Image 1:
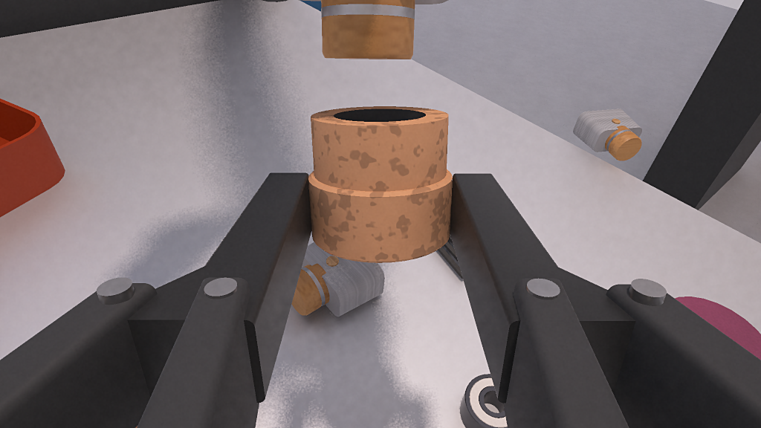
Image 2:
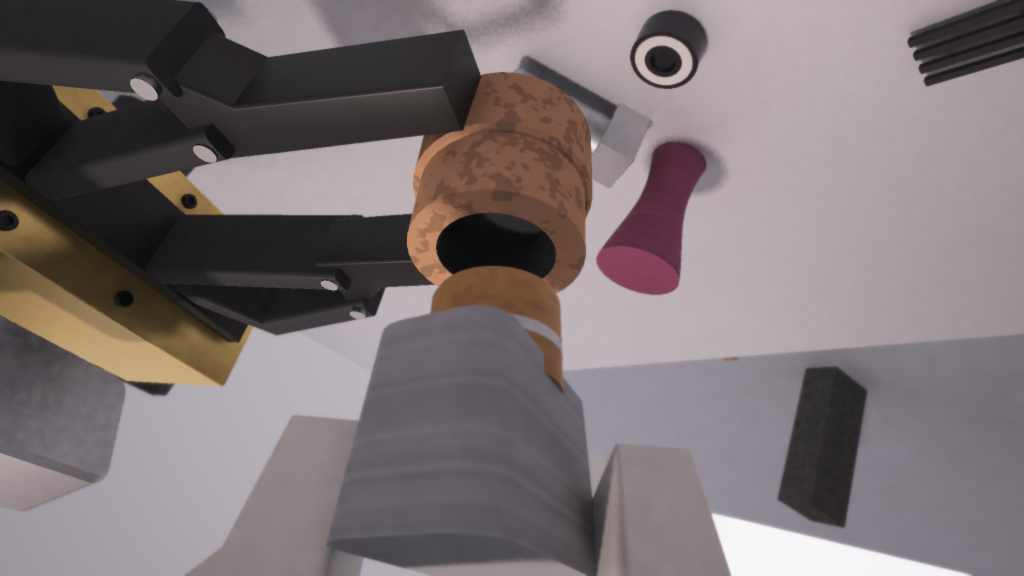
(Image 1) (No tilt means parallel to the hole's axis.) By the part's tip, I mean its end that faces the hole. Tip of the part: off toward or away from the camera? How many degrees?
Toward, 2°
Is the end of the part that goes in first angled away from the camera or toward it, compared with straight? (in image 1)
toward
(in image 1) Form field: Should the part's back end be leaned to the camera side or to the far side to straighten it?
The back end should be leaned 2° to the camera side.
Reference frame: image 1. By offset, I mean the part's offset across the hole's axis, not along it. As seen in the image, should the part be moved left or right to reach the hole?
Right
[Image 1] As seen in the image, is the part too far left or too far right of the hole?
Too far left
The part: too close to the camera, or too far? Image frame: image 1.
Too far
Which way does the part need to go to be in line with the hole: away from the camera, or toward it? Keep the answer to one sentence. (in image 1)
It needs to go toward the camera.
